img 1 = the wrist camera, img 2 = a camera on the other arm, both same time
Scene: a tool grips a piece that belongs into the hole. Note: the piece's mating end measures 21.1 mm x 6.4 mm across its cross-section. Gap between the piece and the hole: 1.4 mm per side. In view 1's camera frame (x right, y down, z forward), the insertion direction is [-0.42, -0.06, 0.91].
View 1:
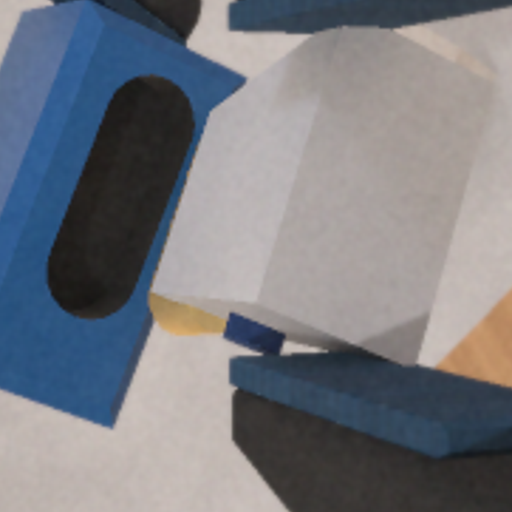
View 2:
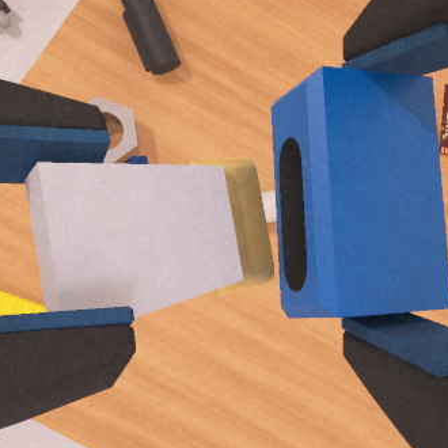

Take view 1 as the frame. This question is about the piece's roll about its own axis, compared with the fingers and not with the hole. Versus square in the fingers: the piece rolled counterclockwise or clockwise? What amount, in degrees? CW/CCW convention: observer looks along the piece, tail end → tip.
clockwise, 23°

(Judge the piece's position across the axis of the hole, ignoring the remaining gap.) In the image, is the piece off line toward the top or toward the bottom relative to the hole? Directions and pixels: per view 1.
Toward the bottom

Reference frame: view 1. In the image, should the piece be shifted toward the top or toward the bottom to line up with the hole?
Toward the top

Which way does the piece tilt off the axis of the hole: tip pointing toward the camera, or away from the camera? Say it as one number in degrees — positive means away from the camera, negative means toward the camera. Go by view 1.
2

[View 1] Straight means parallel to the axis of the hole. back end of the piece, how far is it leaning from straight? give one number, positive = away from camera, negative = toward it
-2°

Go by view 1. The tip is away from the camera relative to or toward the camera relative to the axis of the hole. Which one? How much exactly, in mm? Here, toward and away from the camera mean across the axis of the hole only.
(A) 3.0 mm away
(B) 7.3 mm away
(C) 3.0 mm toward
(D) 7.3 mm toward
B
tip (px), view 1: (201, 228)
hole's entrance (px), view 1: (121, 196)
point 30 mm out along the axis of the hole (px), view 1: (269, 217)
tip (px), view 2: (257, 219)
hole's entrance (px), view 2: (292, 213)
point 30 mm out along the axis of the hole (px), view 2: (85, 215)
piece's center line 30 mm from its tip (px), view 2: (62, 252)
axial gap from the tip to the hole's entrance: 2.9 mm
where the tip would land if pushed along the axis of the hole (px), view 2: (274, 219)
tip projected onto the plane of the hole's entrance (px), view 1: (188, 226)

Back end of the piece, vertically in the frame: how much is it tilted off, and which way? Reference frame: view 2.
8°, down

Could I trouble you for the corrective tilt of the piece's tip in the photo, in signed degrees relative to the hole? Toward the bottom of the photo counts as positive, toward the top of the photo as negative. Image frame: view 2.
+8°
